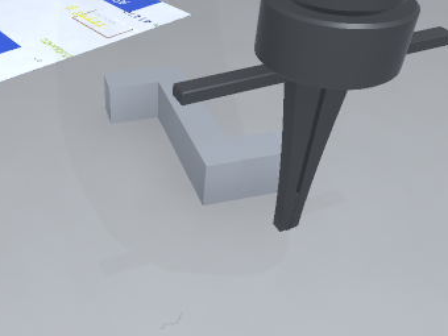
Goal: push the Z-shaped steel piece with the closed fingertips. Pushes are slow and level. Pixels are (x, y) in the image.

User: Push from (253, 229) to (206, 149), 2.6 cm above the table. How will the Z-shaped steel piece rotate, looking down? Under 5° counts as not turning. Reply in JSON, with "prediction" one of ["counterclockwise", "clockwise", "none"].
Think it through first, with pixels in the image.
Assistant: In the image, it goes mostly up.
The center of mass is at (188, 126). Projected to the push's height, it's at (189, 114).
The push's line passes through the center of mass.
Pushing up, through the center of mass, slides it with almost no turn.
Answer: {"prediction": "none"}
